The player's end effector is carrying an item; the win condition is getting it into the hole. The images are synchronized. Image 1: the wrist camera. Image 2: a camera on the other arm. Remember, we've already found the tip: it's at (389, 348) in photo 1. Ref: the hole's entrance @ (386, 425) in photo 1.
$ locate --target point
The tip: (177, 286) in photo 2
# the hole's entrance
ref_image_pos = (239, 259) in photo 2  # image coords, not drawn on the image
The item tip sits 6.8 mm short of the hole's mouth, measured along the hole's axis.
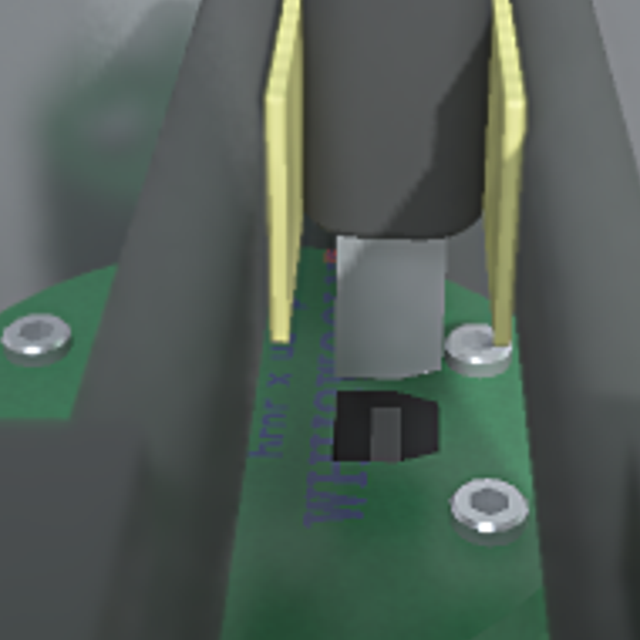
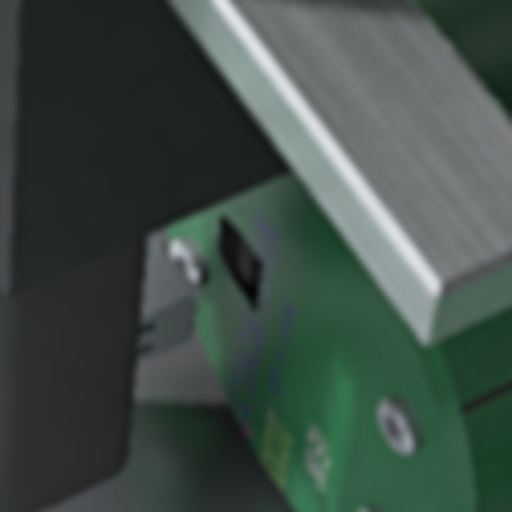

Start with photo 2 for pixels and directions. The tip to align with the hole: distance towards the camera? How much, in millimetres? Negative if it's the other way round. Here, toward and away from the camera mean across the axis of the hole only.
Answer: -0.1

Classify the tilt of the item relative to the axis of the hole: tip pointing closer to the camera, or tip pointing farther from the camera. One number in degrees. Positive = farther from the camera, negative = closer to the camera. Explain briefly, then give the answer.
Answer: If it were straight, the item would be seen about 71° from end-on
It's seen about 71° from end-on
Its back end leans 71 - 71 = 0°
So: 0

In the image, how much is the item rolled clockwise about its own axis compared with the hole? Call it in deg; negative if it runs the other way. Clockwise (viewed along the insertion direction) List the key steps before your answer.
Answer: Across its tip, its midline runs from (158, 258) to (197, 315)
Matched to the hole, that would run from (158, 258) to (197, 315)
So it's rolled about 0°
So: 0
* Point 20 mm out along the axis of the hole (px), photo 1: (391, 183)
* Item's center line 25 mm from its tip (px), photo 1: (397, 22)
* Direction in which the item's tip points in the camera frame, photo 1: [-0.02, 0.91, 0.41]
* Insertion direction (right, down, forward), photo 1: [-0.01, 0.91, 0.41]
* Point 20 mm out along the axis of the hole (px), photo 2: (56, 343)
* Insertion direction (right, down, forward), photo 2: [0.86, -0.33, 0.39]
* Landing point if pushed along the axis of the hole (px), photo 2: (238, 258)
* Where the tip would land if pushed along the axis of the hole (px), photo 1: (387, 426)
